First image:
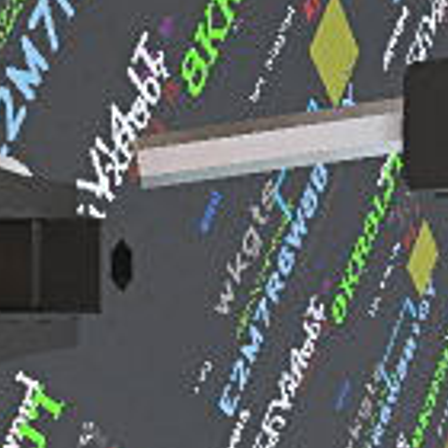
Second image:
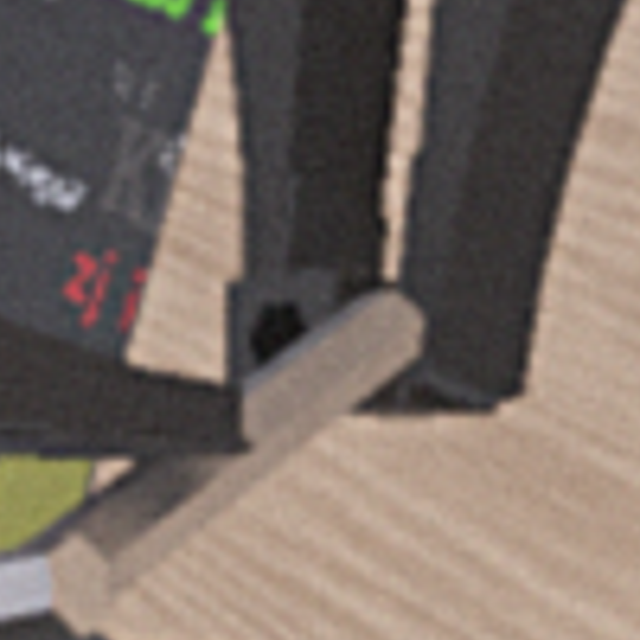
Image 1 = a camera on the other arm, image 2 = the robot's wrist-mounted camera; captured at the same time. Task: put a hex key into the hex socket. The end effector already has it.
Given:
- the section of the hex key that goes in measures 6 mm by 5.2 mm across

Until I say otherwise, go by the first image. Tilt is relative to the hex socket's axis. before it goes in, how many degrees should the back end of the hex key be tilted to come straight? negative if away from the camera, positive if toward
+24°
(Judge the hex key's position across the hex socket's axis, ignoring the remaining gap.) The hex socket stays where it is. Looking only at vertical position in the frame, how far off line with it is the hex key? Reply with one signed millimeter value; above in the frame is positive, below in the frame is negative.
+11.9 mm
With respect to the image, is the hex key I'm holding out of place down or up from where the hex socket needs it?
up
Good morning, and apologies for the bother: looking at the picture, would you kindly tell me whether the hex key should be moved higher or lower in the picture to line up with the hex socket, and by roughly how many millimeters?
Lower, by 11.9 mm
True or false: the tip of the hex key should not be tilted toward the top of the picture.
False
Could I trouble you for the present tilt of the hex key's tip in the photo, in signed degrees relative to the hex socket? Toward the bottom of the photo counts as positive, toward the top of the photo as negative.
+6°
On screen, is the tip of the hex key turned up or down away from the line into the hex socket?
down
